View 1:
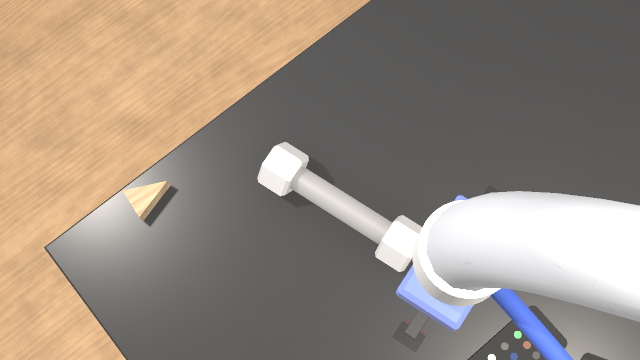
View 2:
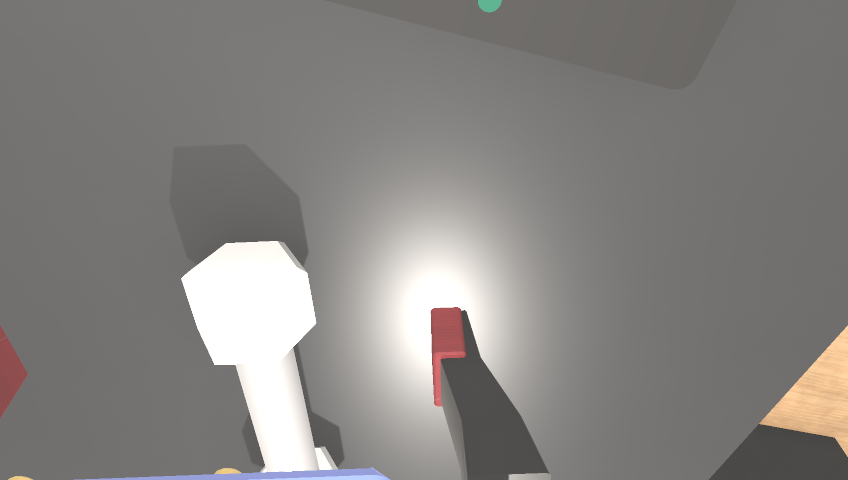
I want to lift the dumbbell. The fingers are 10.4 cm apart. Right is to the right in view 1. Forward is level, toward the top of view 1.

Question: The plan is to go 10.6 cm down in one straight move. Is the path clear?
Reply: No.
